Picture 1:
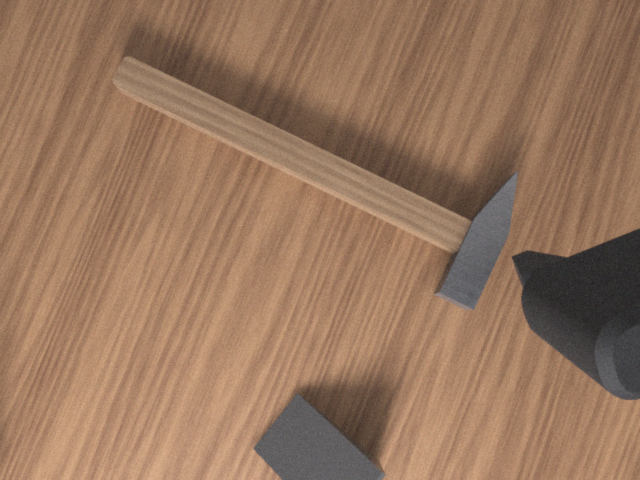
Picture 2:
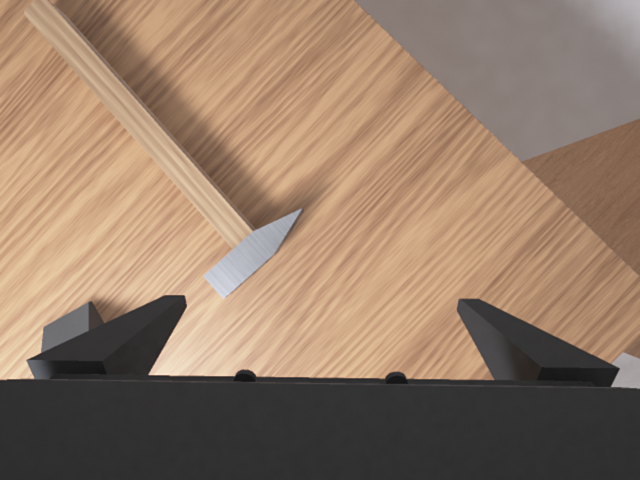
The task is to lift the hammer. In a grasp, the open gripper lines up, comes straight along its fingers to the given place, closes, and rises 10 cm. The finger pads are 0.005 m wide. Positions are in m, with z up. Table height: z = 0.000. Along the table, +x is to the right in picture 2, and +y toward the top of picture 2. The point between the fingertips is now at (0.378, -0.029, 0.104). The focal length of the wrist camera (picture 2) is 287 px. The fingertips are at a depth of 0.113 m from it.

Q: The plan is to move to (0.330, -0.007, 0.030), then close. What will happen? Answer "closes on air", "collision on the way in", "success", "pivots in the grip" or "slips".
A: closes on air
